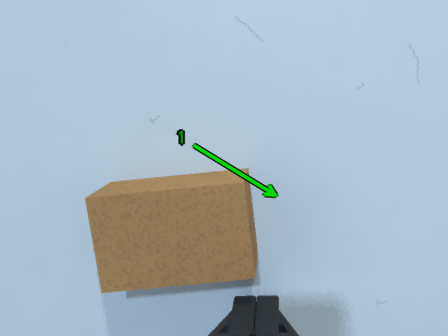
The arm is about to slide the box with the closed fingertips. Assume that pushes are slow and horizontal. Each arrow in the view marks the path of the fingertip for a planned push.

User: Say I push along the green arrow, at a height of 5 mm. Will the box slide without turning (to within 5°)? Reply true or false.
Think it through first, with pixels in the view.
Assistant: The push goes from (194, 145) to (275, 194).
In the view, it goes mostly right.
The center of mass is at (178, 227). Projected to the push's height, it's at (182, 221).
The push's line passes above the center of mass.
Pushing right, above the center of mass, turns it clockwise.
Answer: false
